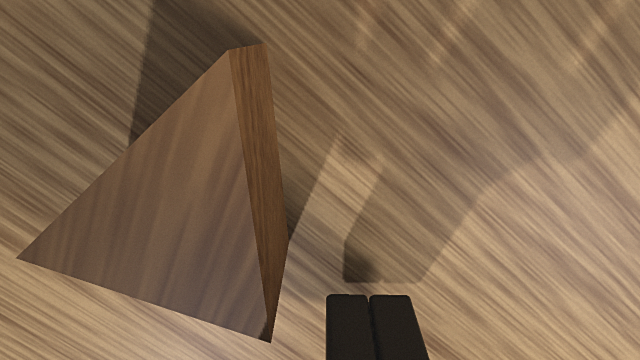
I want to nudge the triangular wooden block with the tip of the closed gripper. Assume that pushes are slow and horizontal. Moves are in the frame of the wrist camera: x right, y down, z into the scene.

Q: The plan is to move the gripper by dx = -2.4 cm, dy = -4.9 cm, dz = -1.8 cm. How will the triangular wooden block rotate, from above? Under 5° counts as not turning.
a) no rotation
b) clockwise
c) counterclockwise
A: c

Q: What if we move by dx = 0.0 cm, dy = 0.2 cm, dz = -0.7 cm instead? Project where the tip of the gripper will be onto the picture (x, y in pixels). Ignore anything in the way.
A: (370, 334)

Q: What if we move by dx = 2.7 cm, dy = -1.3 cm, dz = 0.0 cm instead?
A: (482, 259)
